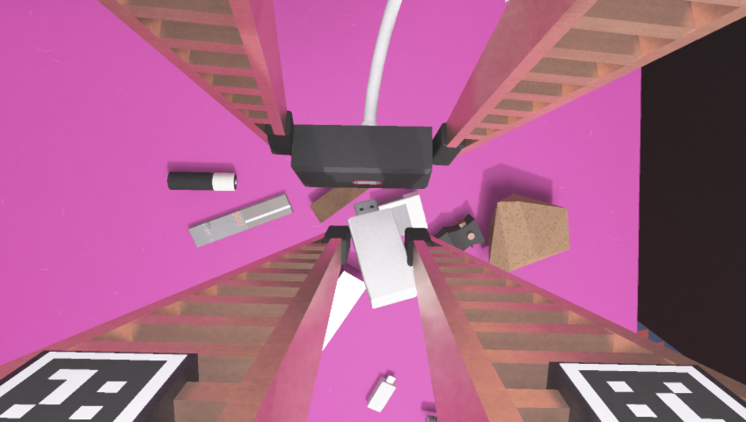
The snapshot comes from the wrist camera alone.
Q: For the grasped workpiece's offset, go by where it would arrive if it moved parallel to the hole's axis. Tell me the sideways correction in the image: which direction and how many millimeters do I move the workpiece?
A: Right, 1 mm
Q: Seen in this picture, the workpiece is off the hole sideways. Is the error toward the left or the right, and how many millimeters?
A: Toward the left, 1 mm
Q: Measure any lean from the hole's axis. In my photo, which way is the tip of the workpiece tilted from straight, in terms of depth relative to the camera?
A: Away from the camera
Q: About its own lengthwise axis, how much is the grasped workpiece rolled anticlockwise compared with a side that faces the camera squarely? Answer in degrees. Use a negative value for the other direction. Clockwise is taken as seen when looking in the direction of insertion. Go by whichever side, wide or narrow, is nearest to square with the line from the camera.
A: -6
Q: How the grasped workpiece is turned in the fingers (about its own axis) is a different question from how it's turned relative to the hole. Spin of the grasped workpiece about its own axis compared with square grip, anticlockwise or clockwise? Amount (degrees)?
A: 3 degrees anticlockwise
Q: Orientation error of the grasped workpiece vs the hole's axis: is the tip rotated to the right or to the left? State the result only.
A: left
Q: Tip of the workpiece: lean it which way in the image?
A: Right
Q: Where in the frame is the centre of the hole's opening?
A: (367,182)
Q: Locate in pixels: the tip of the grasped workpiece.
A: (364,202)
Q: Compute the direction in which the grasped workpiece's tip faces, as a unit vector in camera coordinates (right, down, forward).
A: [-0.27, -0.80, 0.54]
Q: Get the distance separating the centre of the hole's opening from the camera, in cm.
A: 16.2 cm
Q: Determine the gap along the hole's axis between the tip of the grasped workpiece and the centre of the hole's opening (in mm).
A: 7
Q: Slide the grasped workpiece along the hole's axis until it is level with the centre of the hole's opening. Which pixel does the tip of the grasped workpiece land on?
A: (365,183)
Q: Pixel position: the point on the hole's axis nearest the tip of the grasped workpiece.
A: (366,201)
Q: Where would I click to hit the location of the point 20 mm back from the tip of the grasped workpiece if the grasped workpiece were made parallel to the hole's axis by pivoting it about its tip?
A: (362,259)
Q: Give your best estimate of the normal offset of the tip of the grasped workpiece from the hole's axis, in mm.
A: 1
